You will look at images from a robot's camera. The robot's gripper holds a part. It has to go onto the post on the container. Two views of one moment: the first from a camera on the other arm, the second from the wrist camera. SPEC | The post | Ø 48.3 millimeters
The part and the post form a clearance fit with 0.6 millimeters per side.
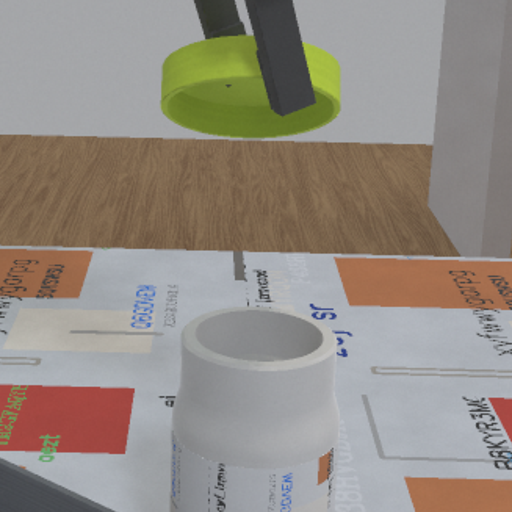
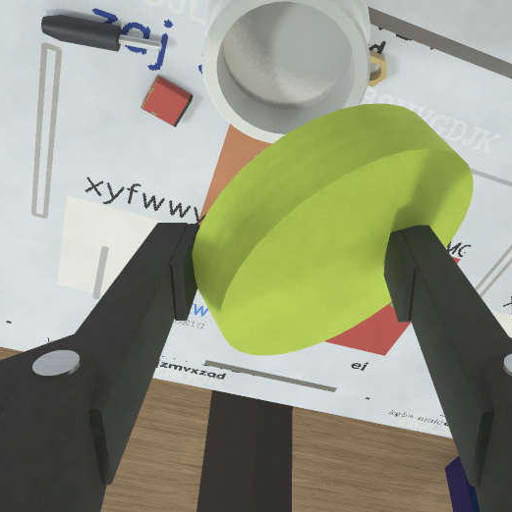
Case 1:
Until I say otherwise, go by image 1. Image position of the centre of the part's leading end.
(250, 110)
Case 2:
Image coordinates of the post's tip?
(259, 334)
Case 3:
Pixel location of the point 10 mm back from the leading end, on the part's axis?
(250, 78)
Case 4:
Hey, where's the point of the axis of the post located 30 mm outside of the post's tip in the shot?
(262, 242)
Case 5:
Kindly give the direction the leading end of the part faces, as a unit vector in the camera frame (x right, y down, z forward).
[-0.03, 0.97, -0.25]
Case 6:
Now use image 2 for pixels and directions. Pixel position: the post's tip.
(286, 73)
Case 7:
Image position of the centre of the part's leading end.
(319, 220)
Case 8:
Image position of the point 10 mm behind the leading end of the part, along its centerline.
(347, 257)
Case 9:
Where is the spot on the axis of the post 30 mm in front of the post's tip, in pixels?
(284, 127)
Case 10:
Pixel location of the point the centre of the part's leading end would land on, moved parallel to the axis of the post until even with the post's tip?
(312, 64)
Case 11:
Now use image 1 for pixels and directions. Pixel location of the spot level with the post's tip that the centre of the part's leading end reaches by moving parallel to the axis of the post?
(242, 326)
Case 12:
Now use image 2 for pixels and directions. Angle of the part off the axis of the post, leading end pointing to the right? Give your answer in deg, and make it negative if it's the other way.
-29
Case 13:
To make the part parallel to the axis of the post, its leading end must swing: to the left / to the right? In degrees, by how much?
29 degrees right
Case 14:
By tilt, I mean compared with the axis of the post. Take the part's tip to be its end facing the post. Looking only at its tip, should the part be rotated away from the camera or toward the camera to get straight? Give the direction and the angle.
Away from the camera, 12°
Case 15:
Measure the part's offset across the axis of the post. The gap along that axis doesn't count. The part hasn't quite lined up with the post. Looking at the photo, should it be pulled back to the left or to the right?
It should be pulled back to the left.
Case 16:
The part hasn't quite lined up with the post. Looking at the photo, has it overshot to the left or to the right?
It has overshot to the right.
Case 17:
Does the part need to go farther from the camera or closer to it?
Farther from the camera, by 2.5 mm.
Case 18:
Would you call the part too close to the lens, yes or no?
Yes
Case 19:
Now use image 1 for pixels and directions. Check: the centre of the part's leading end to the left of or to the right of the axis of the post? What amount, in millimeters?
5.3 mm left
